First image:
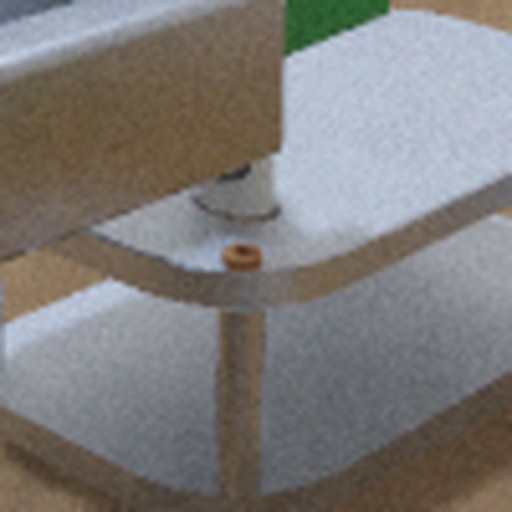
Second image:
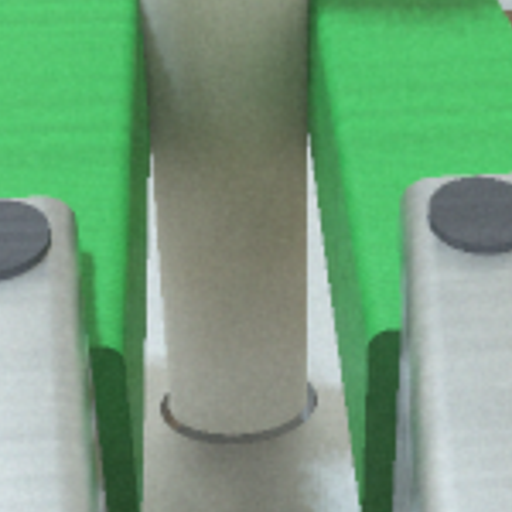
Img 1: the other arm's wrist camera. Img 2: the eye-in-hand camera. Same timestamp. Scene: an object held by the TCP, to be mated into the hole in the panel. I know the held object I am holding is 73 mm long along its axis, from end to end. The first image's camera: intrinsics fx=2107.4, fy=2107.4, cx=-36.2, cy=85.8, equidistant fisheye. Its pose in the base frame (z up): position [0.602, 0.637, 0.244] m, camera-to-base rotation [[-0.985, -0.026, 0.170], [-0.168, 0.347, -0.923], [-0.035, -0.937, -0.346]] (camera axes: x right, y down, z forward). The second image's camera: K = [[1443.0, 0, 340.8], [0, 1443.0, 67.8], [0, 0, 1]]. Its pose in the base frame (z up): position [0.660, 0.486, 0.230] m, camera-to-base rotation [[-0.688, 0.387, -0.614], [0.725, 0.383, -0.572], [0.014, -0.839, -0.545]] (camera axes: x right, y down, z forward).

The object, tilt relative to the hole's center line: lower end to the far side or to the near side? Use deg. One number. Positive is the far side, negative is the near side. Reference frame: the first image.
0
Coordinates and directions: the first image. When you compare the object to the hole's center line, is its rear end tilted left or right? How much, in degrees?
0°
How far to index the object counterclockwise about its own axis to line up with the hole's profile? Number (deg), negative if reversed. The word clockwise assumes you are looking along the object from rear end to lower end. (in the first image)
1
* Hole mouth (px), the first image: (236, 204)
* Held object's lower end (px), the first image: (234, 203)
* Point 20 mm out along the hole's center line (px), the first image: (238, 26)
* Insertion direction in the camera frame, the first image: [0.04, 0.94, 0.35]
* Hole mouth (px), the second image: (239, 402)
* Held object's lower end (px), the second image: (238, 404)
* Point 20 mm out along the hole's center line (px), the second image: (231, 179)
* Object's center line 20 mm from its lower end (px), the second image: (230, 179)
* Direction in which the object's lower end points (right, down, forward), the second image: [-0.01, 0.84, 0.54]
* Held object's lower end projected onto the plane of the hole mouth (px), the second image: (238, 405)
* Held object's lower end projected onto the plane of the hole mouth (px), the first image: (234, 204)
